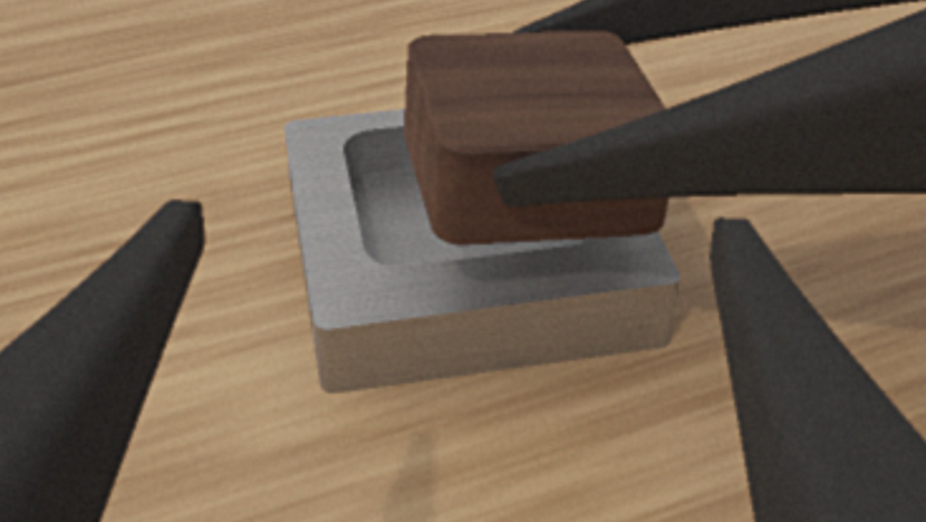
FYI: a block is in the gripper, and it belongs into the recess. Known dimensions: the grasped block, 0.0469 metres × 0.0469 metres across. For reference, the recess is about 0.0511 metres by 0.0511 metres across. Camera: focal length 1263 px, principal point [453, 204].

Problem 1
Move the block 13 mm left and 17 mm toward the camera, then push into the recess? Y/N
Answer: No. That move goes the wrong way. Swing the block's back end 3.7° left and 4.1° toward the camera, pivoting on its bottom. Shift the block 13 mm left and 17 mm away from the camera. Then slide it straight in.

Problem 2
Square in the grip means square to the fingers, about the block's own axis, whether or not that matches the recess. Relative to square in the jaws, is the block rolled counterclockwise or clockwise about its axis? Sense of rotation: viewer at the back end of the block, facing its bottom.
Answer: Counterclockwise
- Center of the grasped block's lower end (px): [527, 177]
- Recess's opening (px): [465, 183]
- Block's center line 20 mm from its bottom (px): [537, 92]
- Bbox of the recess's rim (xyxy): [339, 110, 606, 270]
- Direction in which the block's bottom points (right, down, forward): [-0.07, 0.83, 0.56]
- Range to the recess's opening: 28.5 cm
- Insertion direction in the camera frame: [0.00, 0.79, 0.61]
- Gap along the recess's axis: 15 mm
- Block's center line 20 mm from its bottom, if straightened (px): [531, 96]
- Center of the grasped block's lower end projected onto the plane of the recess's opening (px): [525, 232]
